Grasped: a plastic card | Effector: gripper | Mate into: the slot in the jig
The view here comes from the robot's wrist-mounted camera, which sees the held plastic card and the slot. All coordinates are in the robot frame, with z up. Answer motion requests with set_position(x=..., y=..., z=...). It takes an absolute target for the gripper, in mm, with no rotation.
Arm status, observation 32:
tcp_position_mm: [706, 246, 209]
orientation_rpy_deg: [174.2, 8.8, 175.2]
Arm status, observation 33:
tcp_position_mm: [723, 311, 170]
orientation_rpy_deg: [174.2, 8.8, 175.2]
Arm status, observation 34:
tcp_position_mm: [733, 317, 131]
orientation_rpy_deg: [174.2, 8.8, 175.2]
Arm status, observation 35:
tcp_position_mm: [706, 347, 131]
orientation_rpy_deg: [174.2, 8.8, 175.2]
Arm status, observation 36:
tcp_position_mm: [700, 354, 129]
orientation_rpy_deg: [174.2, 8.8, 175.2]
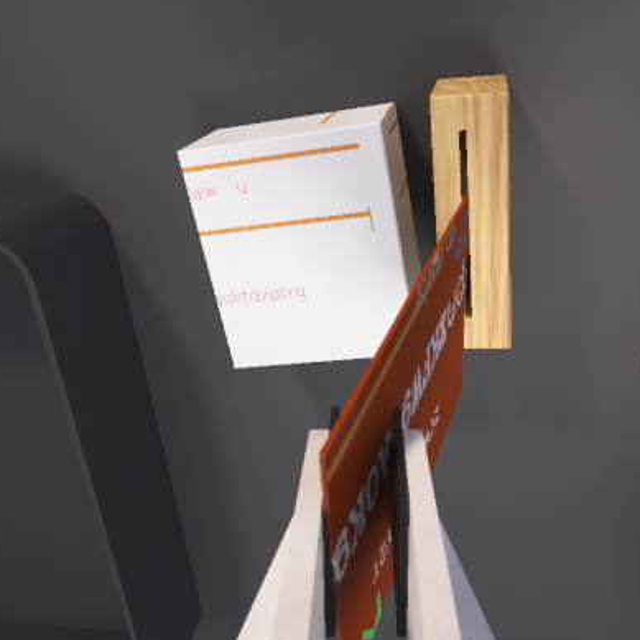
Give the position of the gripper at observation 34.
[733, 317, 131]
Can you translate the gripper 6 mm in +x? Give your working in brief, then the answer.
Now at [700, 354, 129]
Move by [6, 0, 0]
x: 700 + 6 = 706
y: 354 + 0 = 354
z: 129 + 0 = 129
Answer: set_position(x=706, y=354, z=129)
